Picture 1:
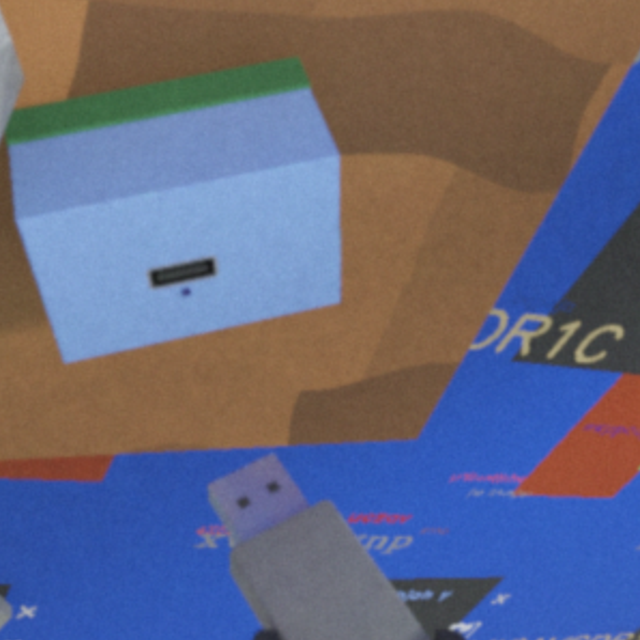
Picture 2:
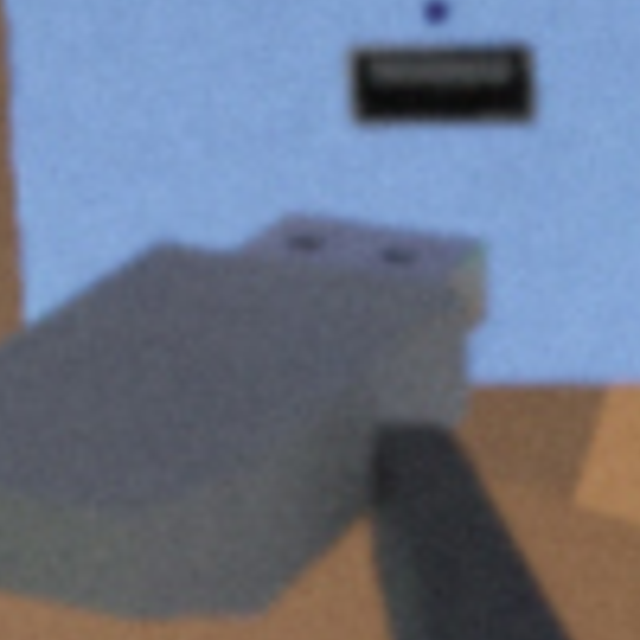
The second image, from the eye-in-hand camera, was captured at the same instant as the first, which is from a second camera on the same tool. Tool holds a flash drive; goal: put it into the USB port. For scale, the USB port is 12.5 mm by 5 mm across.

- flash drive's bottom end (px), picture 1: (240, 475)
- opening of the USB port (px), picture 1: (182, 272)
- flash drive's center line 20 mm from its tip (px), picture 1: (307, 576)
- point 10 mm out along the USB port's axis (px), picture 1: (192, 311)
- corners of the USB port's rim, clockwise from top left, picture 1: (148, 270), (213, 256), (216, 274), (152, 288)
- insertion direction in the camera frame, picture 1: [-0.24, -0.70, 0.67]
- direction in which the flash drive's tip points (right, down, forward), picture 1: [-0.51, -0.61, 0.61]
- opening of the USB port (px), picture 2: (441, 84)
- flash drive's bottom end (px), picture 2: (388, 263)
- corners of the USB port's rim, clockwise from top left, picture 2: (350, 51), (528, 48), (533, 119), (354, 121)
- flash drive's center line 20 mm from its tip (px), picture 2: (250, 370)
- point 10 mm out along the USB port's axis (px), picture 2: (435, 117)
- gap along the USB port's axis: 46 mm
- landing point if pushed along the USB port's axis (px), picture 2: (423, 82)
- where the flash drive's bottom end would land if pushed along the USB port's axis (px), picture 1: (189, 272)

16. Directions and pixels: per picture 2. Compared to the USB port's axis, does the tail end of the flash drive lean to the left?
yes

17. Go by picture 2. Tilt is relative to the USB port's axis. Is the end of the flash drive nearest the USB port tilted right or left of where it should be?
right

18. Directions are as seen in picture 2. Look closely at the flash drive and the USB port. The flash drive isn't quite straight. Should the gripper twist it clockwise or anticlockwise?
anticlockwise

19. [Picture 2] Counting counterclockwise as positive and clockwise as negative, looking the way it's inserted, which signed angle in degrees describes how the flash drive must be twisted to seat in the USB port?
4°

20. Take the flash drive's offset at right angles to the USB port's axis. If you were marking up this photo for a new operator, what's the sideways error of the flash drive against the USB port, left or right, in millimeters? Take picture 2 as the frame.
Left, 1 mm

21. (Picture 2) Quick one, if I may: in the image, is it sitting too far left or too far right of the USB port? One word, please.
left
